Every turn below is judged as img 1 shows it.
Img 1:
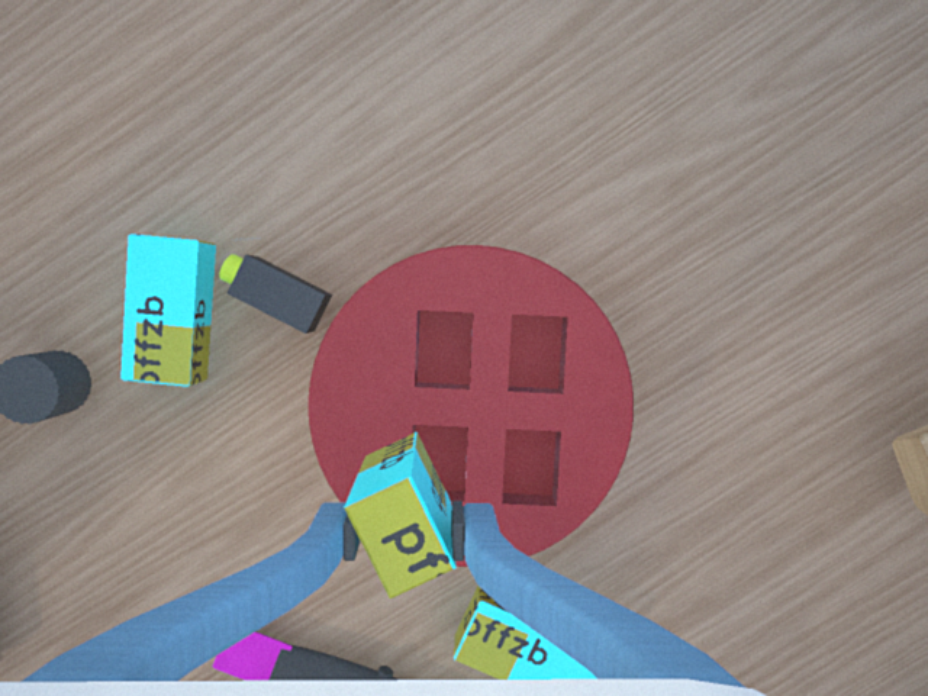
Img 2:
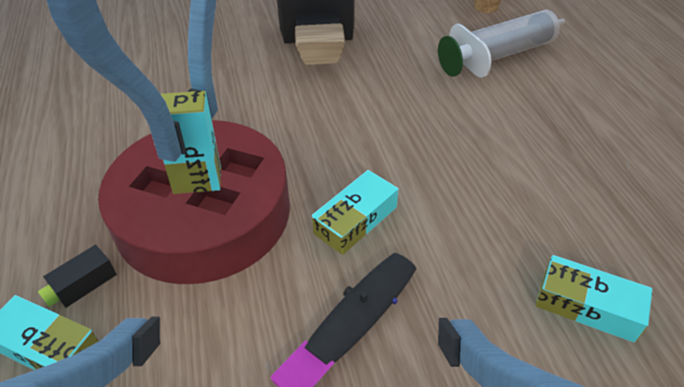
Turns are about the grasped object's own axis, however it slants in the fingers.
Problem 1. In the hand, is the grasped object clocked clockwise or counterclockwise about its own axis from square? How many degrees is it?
26° counterclockwise
